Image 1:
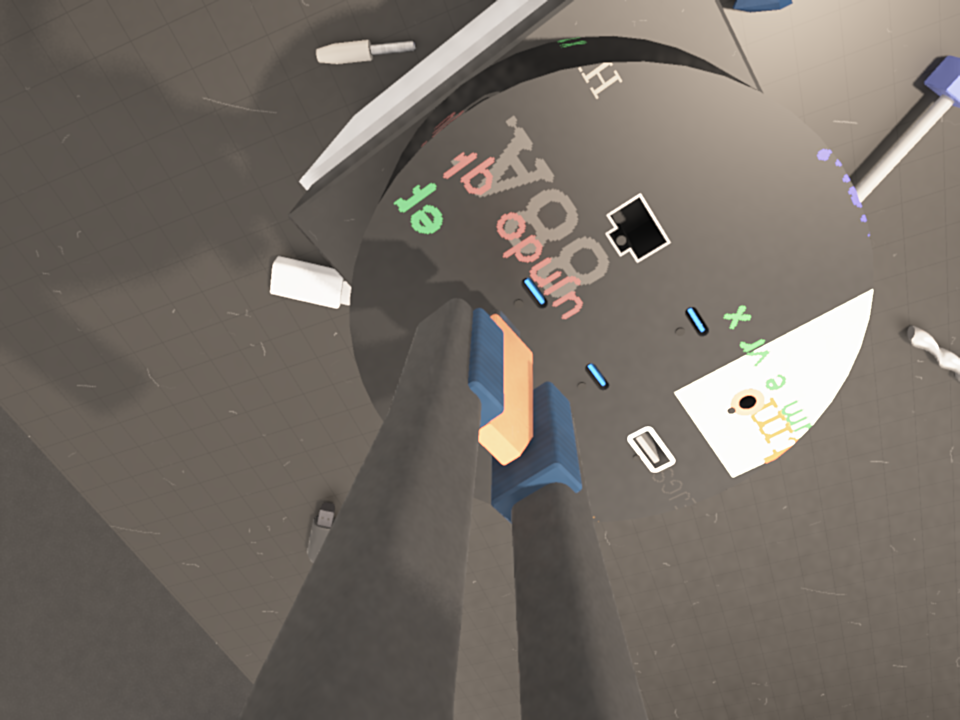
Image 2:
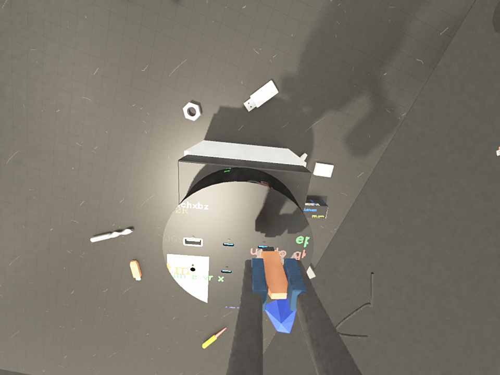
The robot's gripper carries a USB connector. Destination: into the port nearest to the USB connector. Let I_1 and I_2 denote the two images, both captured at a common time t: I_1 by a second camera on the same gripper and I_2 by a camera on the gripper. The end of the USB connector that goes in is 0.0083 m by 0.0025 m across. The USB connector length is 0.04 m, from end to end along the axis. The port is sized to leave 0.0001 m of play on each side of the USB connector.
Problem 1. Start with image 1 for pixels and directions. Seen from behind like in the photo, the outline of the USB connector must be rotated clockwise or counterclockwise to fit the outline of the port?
clockwise
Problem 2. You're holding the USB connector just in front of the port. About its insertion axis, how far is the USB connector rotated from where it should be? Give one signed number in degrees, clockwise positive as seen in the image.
-4°
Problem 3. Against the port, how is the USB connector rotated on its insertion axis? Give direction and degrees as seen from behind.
Anticlockwise 4°
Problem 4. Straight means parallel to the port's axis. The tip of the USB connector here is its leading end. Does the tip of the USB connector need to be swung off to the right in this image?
No.
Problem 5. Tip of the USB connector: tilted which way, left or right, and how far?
2° to the right
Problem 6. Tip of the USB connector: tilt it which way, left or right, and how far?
2° to the left
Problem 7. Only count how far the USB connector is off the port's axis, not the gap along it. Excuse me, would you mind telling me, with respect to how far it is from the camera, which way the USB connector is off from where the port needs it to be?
Too far from the camera
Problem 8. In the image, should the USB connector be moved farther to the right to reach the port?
Yes
